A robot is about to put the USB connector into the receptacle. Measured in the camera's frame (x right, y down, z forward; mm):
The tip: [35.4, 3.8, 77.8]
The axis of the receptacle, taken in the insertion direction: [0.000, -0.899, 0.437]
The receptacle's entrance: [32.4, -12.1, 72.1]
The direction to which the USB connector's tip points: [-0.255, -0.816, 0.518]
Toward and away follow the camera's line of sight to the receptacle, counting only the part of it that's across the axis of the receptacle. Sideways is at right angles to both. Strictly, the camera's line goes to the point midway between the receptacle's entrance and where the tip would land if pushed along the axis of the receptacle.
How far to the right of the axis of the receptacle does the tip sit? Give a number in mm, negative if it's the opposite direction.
-2.9
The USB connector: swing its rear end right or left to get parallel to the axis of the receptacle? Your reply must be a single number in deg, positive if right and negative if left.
-16.1
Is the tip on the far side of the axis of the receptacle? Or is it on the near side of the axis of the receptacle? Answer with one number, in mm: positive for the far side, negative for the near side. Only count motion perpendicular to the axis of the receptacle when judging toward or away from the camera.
12.1
